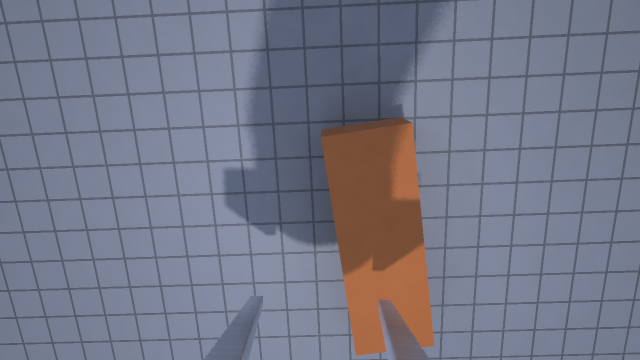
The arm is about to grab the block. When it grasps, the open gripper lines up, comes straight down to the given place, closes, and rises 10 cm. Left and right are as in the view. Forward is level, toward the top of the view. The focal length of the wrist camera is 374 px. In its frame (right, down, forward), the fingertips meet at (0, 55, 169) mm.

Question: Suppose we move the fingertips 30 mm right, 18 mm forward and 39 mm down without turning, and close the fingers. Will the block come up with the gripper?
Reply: Yes.
